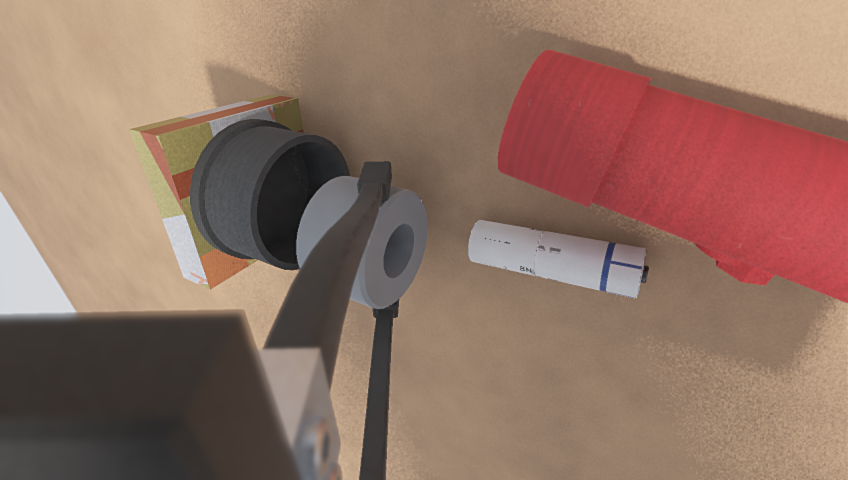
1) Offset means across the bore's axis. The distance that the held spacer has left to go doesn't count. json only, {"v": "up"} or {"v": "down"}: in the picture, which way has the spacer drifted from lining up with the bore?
{"v": "down"}
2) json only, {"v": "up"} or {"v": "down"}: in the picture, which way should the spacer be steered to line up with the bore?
{"v": "up"}
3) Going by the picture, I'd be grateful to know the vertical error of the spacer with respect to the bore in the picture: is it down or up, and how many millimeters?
Down, 6 mm
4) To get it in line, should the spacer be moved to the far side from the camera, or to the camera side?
To the camera side, 3 mm.
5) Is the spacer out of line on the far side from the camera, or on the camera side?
On the far side from the camera, 3 mm.
